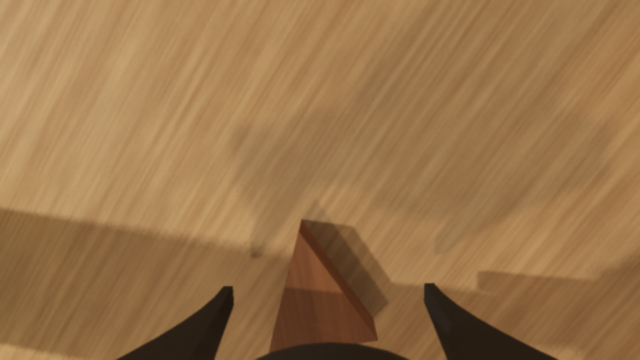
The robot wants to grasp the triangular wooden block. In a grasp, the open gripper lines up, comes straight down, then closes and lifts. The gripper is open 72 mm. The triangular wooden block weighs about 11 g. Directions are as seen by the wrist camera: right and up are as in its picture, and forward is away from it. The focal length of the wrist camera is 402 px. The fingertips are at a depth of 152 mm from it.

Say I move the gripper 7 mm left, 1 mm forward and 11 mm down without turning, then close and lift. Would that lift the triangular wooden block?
No
